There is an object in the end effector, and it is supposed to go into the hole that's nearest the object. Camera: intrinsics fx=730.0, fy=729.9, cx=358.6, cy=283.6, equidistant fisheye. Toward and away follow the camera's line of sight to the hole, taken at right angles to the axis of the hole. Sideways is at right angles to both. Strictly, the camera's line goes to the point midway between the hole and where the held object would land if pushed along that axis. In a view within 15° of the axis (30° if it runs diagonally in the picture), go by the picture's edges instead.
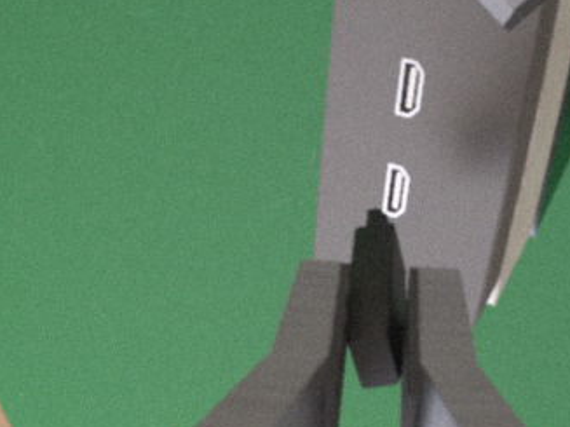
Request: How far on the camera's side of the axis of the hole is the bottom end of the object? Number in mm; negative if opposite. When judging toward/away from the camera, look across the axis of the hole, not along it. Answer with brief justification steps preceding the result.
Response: Tip at [382, 231], hole at [396, 191]
Gap along the axis ≈ 25.4 mm
Pushed straight in, it lands at [416, 192]
Its miss has a component of 13.4 px closer to the camera
Scale that way ≈ 3.04 px/mm
Offset = 13.4 / 3.04 = 4.4 mm
Final answer: 4.4
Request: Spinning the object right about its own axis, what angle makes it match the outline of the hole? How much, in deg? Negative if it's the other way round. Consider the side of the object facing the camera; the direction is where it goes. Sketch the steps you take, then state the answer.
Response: Across its tip, its midline runs from [373, 232] to [391, 229]
Matched to the hole, that would run from [373, 230] to [391, 232]
So it's rolled about 18° left
Final answer: 18
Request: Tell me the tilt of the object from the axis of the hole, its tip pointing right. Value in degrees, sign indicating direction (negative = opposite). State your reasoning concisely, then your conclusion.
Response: Tip at [382, 231]
30 mm back along its center line: [377, 306]
If it were straight, that would be at [330, 289]
The difference has a component of 45.9 px right
At about 4.58 px/mm, that's 45.9 / 4.58 = 10.0 mm
Its back end leans asin(10.0 / 30) = 19° that way, so its tip points left
Final answer: -19
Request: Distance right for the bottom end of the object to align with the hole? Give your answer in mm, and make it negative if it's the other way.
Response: -4.4
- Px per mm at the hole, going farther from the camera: 3.0
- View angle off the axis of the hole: 32°
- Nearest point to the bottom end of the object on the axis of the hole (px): [359, 229]
